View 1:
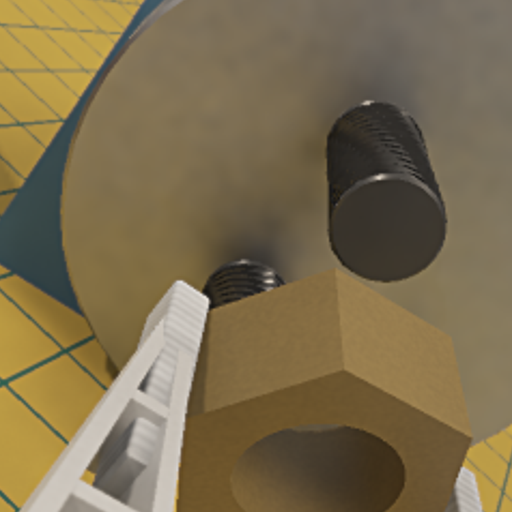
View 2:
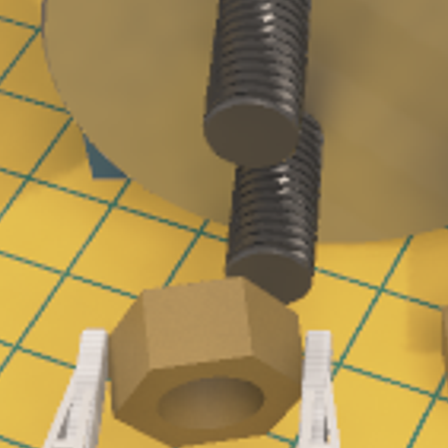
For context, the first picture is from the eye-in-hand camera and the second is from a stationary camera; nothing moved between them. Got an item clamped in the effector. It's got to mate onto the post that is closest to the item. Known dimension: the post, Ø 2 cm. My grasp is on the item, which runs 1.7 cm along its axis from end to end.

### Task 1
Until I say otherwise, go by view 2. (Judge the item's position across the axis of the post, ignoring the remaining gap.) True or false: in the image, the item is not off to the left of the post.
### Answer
False
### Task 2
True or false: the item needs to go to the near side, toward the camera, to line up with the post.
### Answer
True
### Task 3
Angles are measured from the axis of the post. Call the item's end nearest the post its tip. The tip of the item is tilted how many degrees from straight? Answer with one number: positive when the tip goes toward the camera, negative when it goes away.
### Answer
+7°
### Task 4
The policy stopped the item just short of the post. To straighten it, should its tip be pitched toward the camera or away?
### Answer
Its tip should be pitched away from the camera.
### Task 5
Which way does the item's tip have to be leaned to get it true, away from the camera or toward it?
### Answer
Away
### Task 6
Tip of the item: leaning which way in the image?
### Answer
Left
